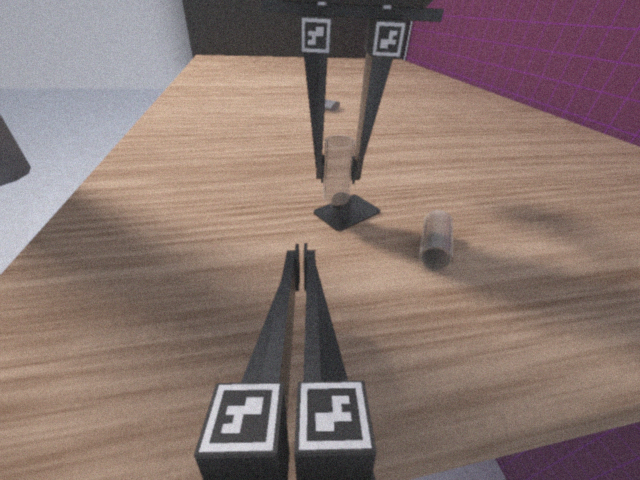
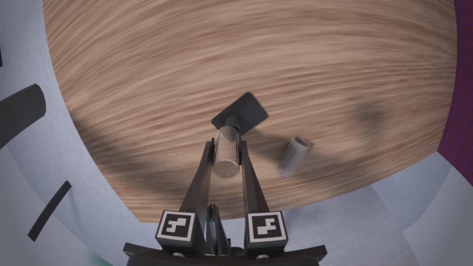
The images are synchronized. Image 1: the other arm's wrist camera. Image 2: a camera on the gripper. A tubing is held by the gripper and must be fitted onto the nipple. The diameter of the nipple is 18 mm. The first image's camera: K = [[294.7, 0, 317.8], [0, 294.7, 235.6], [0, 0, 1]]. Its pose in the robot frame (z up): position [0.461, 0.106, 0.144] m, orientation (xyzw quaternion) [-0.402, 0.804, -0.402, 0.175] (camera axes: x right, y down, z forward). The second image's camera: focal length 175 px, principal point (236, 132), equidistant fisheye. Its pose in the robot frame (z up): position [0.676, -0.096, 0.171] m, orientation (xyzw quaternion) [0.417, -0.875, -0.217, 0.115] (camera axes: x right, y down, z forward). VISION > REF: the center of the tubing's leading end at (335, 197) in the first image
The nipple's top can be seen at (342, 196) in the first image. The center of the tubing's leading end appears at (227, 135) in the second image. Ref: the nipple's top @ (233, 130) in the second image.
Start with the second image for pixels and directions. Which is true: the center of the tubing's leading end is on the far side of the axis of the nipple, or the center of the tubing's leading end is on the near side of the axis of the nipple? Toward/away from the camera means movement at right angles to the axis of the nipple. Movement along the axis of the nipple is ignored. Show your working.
The second image: leading end at (227, 135), nipple at (233, 130)
The first image: leading end at (335, 197), nipple at (342, 196)
Let g be the gap along the axis, d the offset away from the second image's camera, and s the offset to the right in the second image
s ≈ -5.5 mm
In the second image it looks 5.1 mm out along the axis: 0.46 g + 0.89 d + 0.03 s = 5.1
In the first image it looks -1.7 mm out along the axis: 0.87 g - 0.5 d + 0.04 s = -1.7
Solving: g = 1.3 mm, d = 5.2 mm
Answer: Far side
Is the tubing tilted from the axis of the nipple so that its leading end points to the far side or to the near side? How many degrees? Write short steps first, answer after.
If it were straight, the tubing would be seen about 29° from end-on
It's seen about 33° from end-on
Its tail end leans 33 - 29 = 4° to the far side, so its leading end points to the near side
Answer: Near side, 4°
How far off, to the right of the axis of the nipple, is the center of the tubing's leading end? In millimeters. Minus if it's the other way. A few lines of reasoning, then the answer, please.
Leading end at (227, 135), nipple at (233, 130)
Gap along the axis ≈ 1.3 mm
Pushed straight on, it lands at (227, 134)
Its miss has a component of 5.6 px left
Scale that way ≈ 1.02 px/mm
Offset = 5.6 / 1.02 = 5.5 mm
Answer: -5.5
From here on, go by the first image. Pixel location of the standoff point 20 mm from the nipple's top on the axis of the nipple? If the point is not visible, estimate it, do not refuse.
(344, 174)
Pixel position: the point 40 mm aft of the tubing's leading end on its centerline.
(339, 152)
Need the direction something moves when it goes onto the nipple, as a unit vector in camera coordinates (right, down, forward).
[-0.04, 0.79, 0.62]
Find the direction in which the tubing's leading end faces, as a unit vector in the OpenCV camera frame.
[-0.02, 0.75, 0.66]
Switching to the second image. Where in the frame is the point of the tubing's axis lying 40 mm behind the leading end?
(225, 162)
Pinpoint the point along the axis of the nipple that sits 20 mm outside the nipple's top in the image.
(233, 140)
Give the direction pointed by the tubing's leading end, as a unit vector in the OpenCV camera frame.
[0.00, -0.53, 0.85]
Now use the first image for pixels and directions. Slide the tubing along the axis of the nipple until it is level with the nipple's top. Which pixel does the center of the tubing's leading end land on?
(335, 199)
